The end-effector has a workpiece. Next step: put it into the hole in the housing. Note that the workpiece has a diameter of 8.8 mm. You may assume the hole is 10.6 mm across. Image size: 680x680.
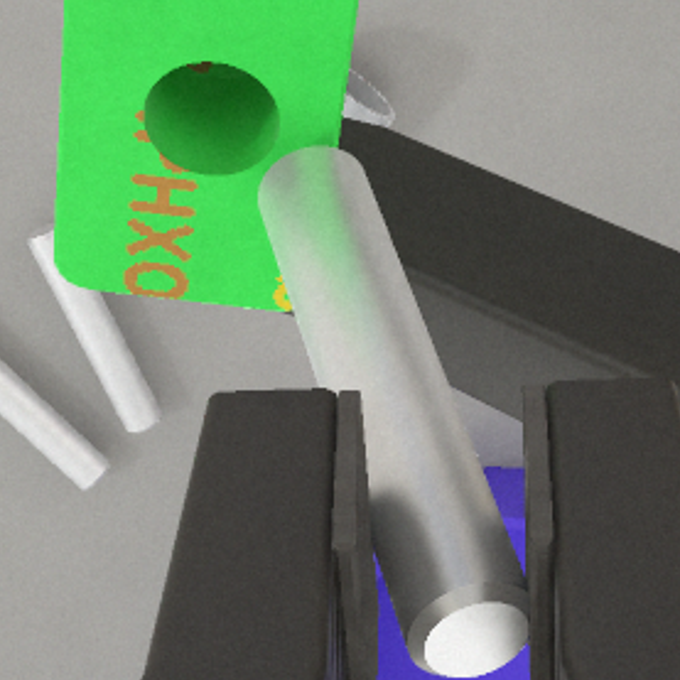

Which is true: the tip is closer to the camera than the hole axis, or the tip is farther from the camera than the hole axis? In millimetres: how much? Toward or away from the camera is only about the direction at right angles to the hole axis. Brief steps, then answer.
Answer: Tip at [310, 185], hole at [211, 119]
Gap along the axis ≈ 1.0 mm
Pushed straight in, it lands at [310, 177]
Its miss has a component of 46.7 px farther from the camera
Scale that way ≈ 10.54 px/mm
Offset = 46.7 / 10.54 = 4.4 mm
Answer: 4.4 mm farther
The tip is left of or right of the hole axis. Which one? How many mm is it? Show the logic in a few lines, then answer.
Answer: Tip at [310, 185], hole at [211, 119]
Gap along the axis ≈ 1.0 mm
Pushed straight in, it lands at [310, 177]
Its miss has a component of 103.7 px right
Scale that way ≈ 12.88 px/mm
Offset = 103.7 / 12.88 = 8.1 mm
Answer: 8.1 mm right
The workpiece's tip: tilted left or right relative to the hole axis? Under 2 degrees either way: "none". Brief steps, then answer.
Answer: Tip at [310, 185]
30 mm back along its center line: [403, 439]
If it were straight, that would be at [293, 440]
The difference has a component of 109.4 px right
At about 14.46 px/mm, that's 109.4 / 14.46 = 7.6 mm
Its rear end leans asin(7.6 / 30) = 15° that way, so its tip points left
Answer: left
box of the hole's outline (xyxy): [143, 61, 280, 175]
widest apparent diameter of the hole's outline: 138 px
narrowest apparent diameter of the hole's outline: 112 px
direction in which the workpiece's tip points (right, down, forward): [-0.28, -0.67, 0.69]
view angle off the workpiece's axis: 38 degrees
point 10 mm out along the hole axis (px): [202, 196]
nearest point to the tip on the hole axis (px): [210, 127]
